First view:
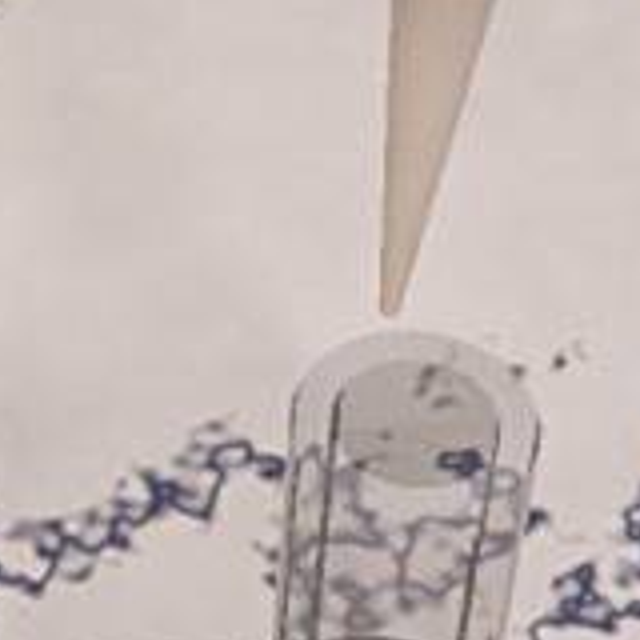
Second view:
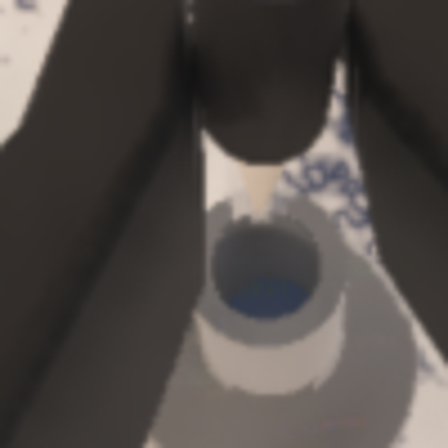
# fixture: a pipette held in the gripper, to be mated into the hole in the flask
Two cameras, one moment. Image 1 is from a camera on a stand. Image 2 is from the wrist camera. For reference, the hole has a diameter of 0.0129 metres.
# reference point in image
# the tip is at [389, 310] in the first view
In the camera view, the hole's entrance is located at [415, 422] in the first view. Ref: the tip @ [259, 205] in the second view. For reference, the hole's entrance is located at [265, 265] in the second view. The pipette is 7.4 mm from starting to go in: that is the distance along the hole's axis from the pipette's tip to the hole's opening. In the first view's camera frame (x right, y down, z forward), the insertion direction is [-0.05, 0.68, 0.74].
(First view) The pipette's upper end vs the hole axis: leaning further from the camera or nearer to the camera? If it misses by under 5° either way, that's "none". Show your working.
If it were straight, the pipette would be seen about 44° from end-on
It's seen about 44° from end-on
Its upper end leans 44 - 44 = 0°
=> none
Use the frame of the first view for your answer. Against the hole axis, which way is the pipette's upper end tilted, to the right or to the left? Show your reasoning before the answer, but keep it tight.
Tip at [389, 310]
20 mm back along its center line: [422, 111]
If it were straight, that would be at [412, 112]
The difference has a component of 10.6 px to the right
At about 14.48 px/mm, that's 10.6 / 14.48 = 0.7 mm
Its upper end leans asin(0.7 / 20) = 2° that way, so its tip points to the left
=> Right
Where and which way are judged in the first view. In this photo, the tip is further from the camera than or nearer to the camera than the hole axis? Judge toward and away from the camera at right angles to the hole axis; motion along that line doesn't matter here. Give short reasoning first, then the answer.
The first view: tip at [389, 310], hole at [415, 422]
The second view: tip at [259, 205], hole at [265, 265]
Let g be the gap along the axis, d the offset away from the first view's camera, and s the offset to the right in the first view
s ≈ -3.0 mm
In the first view it looks 8.0 mm out along the axis: 0.66 g + 0.75 d + 0.01 s = 8.0
In the second view it looks -0.2 mm across the axis (right is positive): 0.56 d + 0.83 s = -0.2
Solving: g = 7.5 mm, d = 4.1 mm
=> Further
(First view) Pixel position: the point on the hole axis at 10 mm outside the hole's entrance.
[427, 332]
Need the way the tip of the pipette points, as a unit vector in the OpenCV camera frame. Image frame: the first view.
[-0.09, 0.68, 0.73]
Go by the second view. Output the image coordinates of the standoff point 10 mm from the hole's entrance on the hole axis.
[264, 244]
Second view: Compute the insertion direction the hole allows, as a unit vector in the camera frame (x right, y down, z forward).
[0.03, 0.37, 0.93]
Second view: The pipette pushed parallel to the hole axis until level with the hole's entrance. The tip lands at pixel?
[260, 222]
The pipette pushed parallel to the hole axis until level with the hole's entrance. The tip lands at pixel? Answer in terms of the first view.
[381, 377]
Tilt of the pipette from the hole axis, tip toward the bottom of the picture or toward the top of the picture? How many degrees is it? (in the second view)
1° up
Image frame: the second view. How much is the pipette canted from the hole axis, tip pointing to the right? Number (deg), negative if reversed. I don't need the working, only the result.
-2
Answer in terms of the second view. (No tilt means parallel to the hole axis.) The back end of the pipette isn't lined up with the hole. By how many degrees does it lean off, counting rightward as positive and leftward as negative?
+2°
